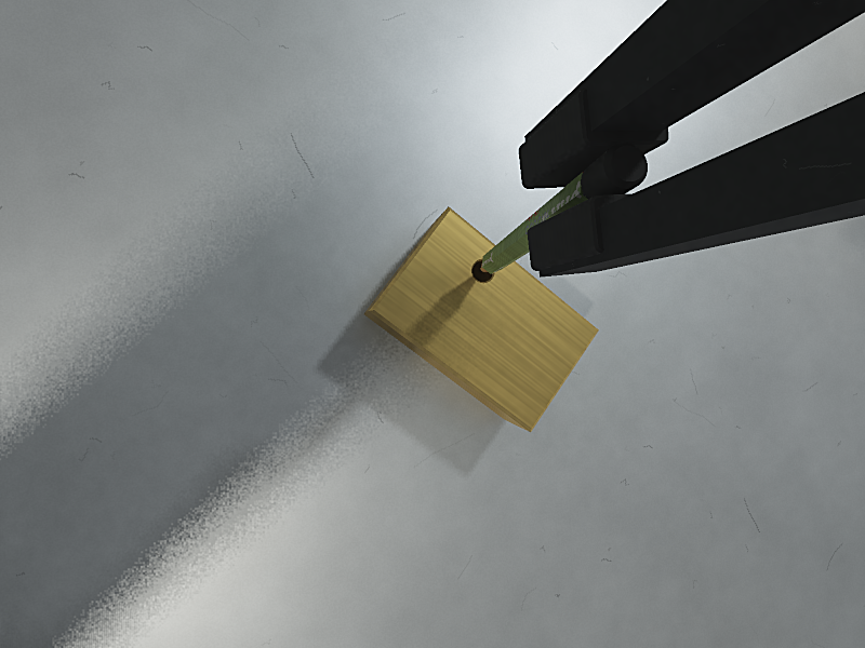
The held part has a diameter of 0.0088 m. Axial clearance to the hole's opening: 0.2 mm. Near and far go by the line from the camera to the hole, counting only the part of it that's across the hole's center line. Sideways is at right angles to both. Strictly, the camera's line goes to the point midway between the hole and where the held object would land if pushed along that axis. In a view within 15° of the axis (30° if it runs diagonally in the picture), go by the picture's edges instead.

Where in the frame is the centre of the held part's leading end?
x=481, y=270
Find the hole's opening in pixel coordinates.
x=483, y=271
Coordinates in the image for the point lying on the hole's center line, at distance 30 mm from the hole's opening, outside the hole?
x=509, y=260
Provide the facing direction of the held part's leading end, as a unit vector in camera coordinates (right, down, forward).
[-0.13, 0.06, 0.99]
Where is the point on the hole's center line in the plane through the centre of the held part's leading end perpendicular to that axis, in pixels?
x=483, y=271
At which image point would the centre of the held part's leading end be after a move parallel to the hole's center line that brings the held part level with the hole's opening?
x=481, y=270
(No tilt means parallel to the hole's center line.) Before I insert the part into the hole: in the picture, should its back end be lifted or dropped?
Dropped
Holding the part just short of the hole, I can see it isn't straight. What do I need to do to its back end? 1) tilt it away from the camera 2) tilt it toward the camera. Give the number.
1
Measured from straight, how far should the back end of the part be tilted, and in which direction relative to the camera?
3.3°, away from the camera
